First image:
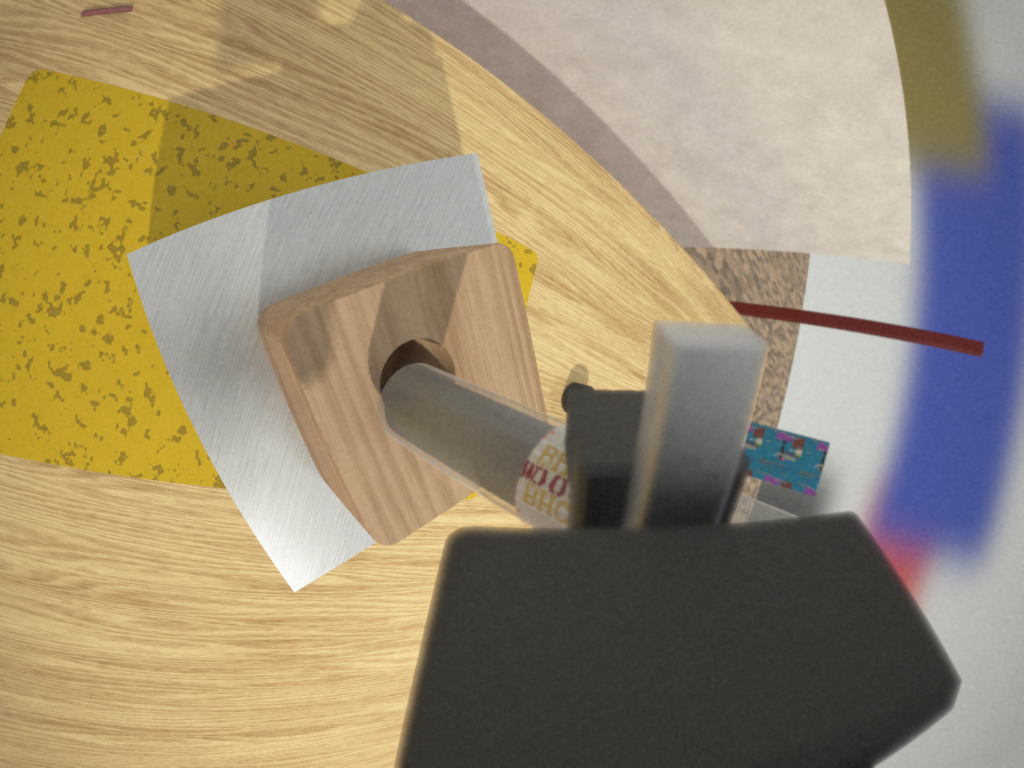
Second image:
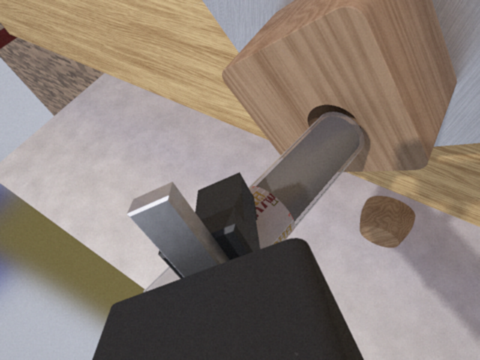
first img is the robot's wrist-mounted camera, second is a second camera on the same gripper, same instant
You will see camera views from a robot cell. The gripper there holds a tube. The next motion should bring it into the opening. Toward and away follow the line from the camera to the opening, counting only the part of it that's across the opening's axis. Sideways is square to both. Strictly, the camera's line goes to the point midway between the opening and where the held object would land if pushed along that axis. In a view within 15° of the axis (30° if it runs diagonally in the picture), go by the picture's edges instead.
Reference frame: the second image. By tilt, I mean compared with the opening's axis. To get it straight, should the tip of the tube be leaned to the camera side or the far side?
Lean it 2° to the camera side.
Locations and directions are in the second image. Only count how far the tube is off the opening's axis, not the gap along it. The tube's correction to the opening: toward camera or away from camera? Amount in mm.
Away from camera, 7.8 mm.
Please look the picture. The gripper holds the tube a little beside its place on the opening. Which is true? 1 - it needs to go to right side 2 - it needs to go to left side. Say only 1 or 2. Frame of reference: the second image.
2
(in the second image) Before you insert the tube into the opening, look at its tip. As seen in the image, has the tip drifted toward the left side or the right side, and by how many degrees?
The right side, 10 degrees
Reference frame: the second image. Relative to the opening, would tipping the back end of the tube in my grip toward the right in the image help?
Yes
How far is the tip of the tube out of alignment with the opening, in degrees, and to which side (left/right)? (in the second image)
10 degrees, right
